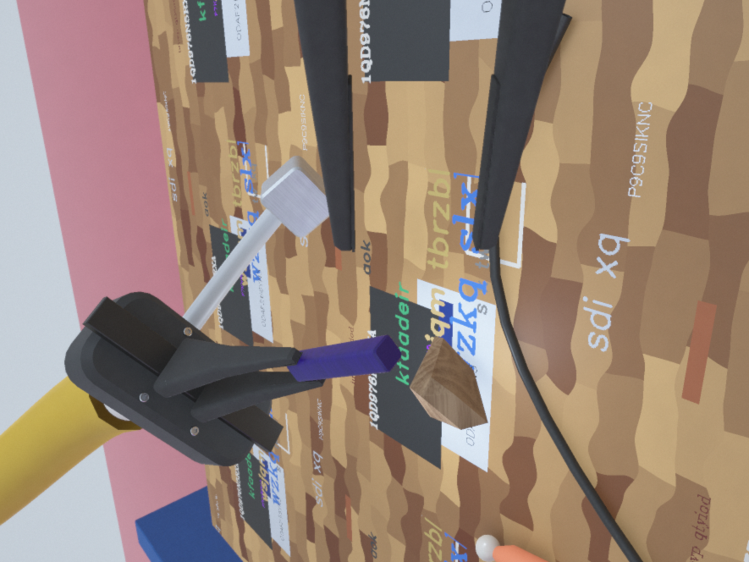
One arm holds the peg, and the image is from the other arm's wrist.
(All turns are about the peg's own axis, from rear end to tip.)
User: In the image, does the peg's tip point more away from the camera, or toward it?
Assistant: Toward
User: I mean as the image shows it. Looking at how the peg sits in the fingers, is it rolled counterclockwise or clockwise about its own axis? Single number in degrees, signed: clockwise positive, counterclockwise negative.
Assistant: 15
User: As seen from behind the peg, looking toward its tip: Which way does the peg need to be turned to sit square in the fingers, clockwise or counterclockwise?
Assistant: Clockwise
